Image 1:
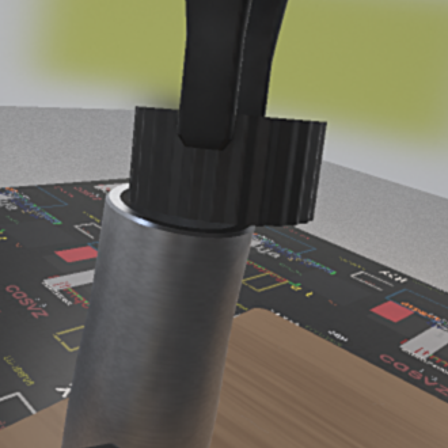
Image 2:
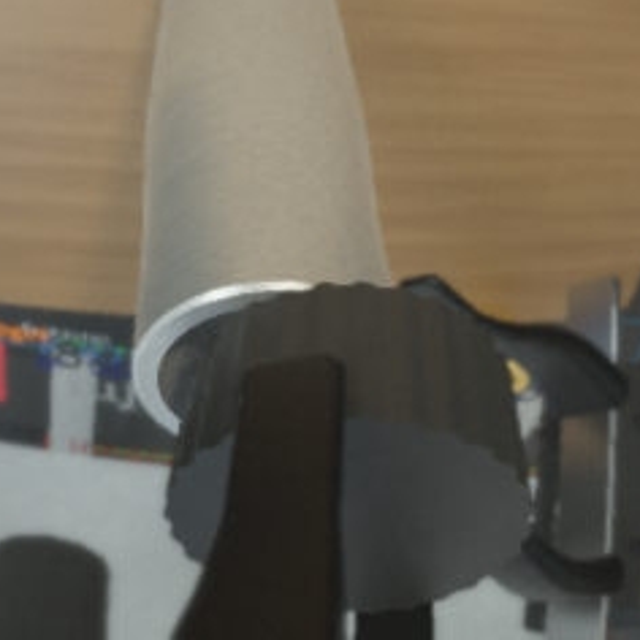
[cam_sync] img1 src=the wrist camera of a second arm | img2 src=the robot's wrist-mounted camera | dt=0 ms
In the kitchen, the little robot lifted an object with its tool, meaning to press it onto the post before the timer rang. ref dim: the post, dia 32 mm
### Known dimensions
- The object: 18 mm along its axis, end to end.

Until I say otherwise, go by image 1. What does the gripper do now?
Swing the object's back end 5° to the right and 7° toward the viewer, pivoting on its leading end. Shift the object 7.6 mm to the left and 4.5 mm away from the viewer. Then guide it straight on.
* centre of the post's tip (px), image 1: (180, 205)
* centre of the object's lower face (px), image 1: (218, 205)
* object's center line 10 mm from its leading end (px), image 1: (223, 155)
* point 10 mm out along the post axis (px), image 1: (189, 160)
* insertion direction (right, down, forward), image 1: [-0.15, 0.95, 0.29]
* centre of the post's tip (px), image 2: (271, 383)
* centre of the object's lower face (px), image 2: (351, 400)
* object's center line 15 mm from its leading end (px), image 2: (348, 505)
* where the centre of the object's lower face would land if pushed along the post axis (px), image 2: (348, 381)
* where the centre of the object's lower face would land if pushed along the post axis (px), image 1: (215, 219)
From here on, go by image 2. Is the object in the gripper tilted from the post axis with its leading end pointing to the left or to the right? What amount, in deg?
right, 8°
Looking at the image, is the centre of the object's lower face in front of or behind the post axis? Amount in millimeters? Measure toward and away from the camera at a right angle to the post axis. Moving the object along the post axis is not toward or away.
behind, 1.2 mm
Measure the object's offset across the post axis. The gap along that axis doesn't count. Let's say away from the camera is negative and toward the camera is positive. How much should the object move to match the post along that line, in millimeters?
+1.2 mm
